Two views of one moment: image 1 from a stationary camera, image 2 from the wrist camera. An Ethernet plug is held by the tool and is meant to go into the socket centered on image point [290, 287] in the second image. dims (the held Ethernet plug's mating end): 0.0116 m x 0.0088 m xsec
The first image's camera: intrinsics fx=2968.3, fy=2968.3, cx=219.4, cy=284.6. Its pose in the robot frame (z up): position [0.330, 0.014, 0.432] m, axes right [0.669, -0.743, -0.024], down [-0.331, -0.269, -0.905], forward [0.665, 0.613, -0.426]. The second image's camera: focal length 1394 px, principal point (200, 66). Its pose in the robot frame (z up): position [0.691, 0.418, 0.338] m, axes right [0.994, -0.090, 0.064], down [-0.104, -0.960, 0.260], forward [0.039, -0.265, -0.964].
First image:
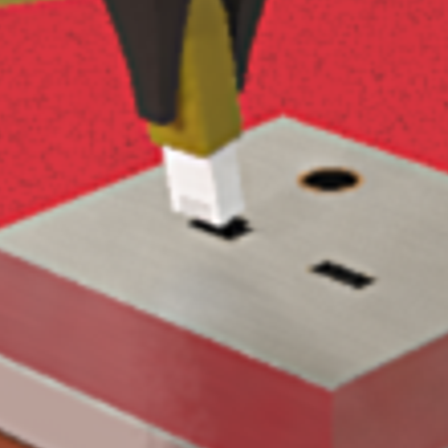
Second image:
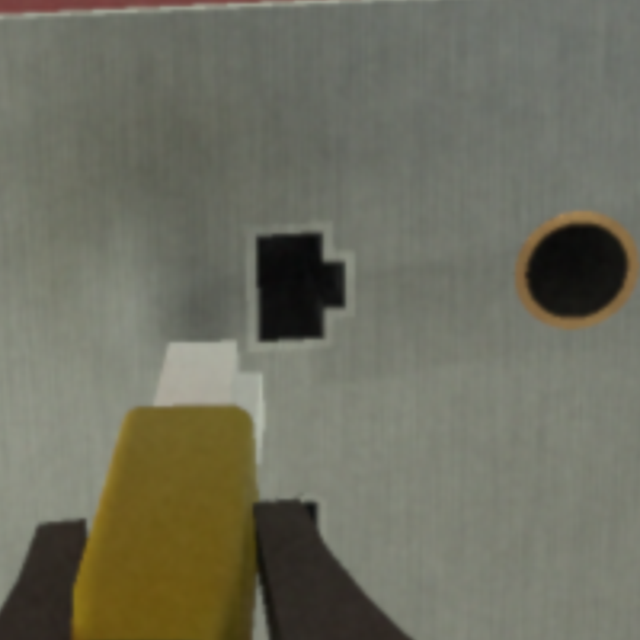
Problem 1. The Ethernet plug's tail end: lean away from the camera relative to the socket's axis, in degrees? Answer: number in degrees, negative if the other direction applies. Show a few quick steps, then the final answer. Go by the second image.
If it were straight, the Ethernet plug would be seen about 29° from end-on
It's seen about 28° from end-on
Its tail end leans 29 - 28 = 1° toward the camera, so its tip points away from the camera
=> -1
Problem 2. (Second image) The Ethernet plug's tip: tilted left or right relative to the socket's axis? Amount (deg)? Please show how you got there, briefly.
Tip at (206, 395)
30 mm back along its center line: (174, 582)
If it were straight, that would be at (233, 584)
The difference has a component of 57.8 px left
At about 12.95 px/mm, that's 57.8 / 12.95 = 4.5 mm
Its tail end leans asin(4.5 / 30) = 9° that way, so its tip points right
=> Right, 9°
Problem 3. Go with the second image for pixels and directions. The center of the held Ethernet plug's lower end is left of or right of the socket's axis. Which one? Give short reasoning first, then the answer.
Tip at (206, 395), socket at (290, 287)
Gap along the axis ≈ 8.6 mm
Pushed straight in, it lands at (201, 354)
Its miss has a component of 101.6 px left
Scale that way ≈ 9.67 px/mm
Offset = 101.6 / 9.67 = 10.5 mm
=> Left
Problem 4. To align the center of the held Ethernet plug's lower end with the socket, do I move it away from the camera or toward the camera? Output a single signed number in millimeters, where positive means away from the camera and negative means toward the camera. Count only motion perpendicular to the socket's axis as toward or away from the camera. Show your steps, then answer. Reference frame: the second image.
The second image: tip at (206, 395), socket at (290, 287)
The first image: tip at (209, 210), socket at (220, 227)
Let g be the gap along the axis, d the offset away from the second image's camera, and s the offset to the right in the second image
s ≈ -10.5 mm
In the second image it looks 7.6 mm out along the axis: 0.43 g + 0.9 d + 0.08 s = 7.6
In the first image it looks 3.1 mm out along the axis: 0.91 g - 0.24 d + 0.33 s = 3.1
Solving: g = 8.6 mm, d = 5.3 mm
=> -5.3
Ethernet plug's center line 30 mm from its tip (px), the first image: (185, 64)
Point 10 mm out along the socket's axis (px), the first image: (218, 178)
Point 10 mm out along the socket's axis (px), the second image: (303, 330)
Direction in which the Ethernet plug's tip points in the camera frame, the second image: [0.09, -0.25, 0.96]
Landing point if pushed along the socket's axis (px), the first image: (210, 253)
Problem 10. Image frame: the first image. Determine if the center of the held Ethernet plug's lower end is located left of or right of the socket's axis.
Left
